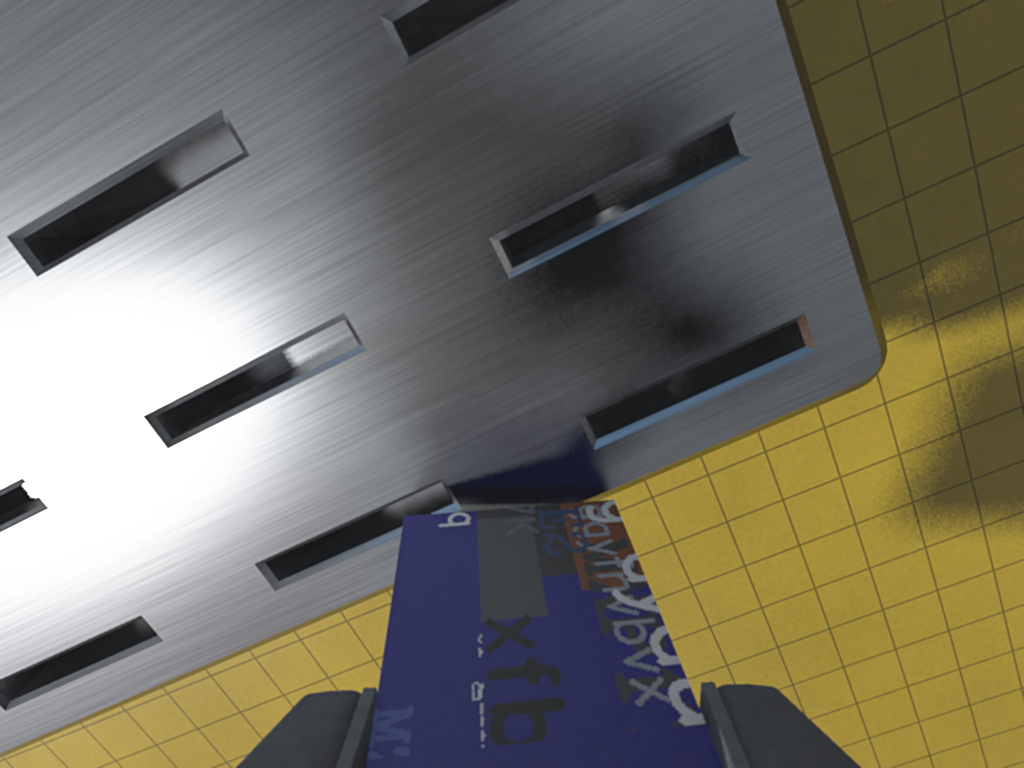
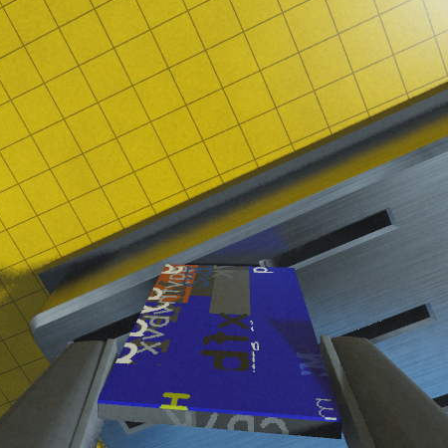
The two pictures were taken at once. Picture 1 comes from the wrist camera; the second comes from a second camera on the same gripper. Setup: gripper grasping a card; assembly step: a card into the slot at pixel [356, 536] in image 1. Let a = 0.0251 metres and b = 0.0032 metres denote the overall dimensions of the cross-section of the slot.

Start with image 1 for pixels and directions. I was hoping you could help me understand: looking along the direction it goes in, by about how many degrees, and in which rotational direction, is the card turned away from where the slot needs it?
24° clockwise
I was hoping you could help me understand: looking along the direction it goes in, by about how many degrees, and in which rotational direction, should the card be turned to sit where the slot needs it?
24° counterclockwise
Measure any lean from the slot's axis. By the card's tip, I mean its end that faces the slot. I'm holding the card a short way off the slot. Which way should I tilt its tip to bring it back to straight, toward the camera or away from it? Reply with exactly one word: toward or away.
away
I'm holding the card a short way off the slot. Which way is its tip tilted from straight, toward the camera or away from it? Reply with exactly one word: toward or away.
toward
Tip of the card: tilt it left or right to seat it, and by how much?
Right by 6°
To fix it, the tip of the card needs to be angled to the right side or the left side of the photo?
It needs to be angled to the right side.
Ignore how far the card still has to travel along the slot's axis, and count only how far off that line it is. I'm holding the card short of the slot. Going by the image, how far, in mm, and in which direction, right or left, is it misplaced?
17.0 mm, right
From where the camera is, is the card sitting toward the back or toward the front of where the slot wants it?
front
